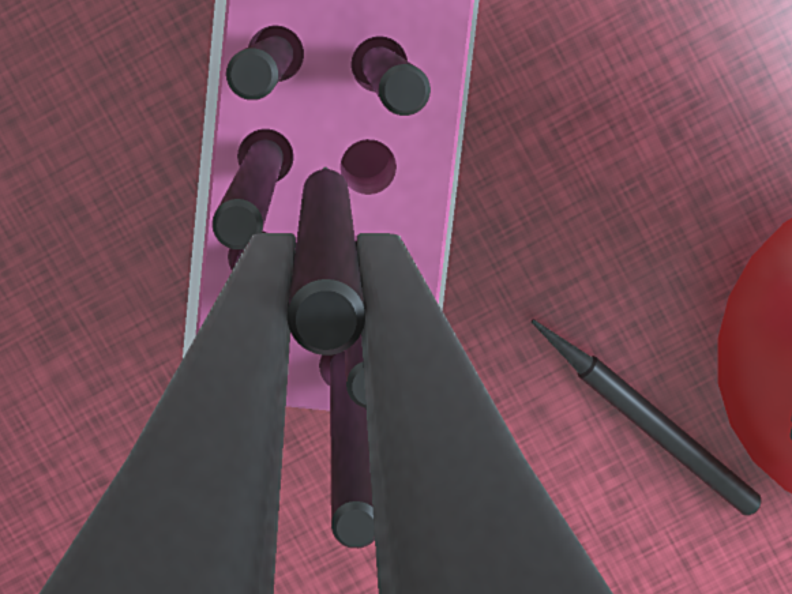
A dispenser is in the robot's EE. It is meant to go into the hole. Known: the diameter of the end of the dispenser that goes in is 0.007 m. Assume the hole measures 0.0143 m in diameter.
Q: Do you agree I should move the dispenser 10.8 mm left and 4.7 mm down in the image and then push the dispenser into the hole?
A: No. That move goes the wrong way. Shift the dispenser 10.8 mm right and 4.7 mm down in the image. Then guide it straight in.
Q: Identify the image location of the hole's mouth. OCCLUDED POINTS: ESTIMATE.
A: (368, 167)
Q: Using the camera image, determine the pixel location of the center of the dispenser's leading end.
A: (325, 169)
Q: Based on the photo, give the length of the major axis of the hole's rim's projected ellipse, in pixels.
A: 56
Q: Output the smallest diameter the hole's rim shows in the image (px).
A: 55
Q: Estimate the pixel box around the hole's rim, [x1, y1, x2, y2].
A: [340, 139, 396, 194]
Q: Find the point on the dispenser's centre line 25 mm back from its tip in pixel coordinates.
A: (325, 192)
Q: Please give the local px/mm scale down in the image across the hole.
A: 3.9
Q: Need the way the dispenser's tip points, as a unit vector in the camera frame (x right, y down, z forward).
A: [0.00, -0.10, 1.00]
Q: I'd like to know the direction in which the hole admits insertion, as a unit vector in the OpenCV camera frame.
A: [0.00, -0.10, 1.00]
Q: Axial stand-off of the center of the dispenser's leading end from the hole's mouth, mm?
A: Hard to tell from nearly end-on: about 22 to 46 mm. A side view would settle it.
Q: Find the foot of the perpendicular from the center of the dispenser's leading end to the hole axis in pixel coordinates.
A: (374, 191)
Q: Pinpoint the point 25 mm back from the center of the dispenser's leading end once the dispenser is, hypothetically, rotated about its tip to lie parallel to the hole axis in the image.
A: (325, 192)
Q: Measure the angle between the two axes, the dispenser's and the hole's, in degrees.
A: 0
